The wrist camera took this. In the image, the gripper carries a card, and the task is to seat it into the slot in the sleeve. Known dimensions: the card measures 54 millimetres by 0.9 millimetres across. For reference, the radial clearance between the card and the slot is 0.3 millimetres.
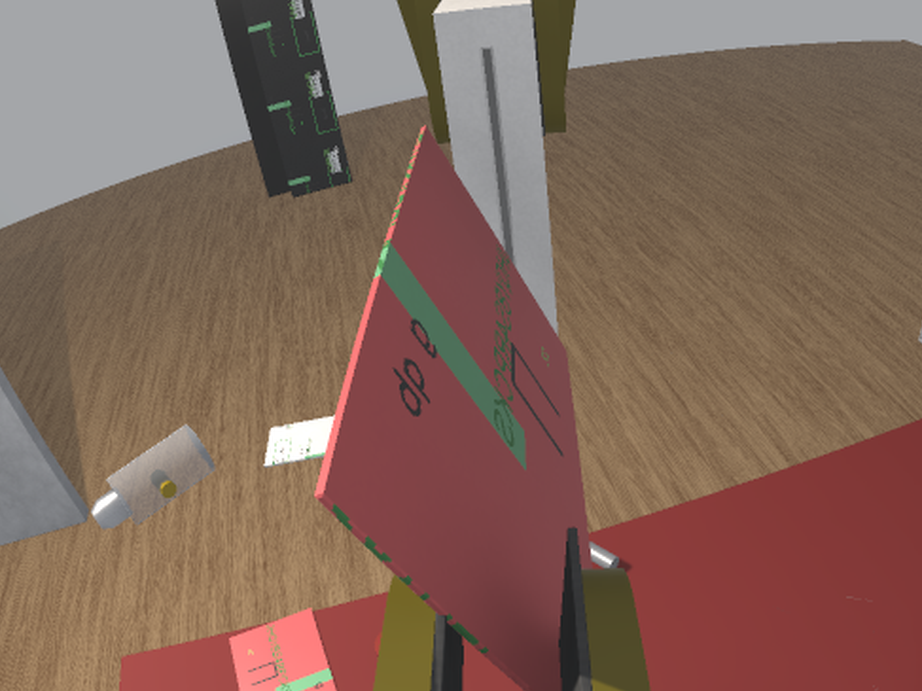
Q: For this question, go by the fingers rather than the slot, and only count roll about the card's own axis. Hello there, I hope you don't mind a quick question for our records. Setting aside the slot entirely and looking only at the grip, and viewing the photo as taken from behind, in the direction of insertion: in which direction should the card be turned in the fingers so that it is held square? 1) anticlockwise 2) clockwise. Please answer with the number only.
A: 2

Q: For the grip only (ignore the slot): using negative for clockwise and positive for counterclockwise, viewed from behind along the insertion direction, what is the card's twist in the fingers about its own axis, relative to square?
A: 28.1°

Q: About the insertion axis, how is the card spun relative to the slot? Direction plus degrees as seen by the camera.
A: CCW 23.1°

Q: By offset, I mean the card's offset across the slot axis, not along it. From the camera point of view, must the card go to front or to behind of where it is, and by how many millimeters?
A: To front, 9 mm

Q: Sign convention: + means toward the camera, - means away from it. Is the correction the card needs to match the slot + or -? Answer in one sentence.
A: The correction is +.
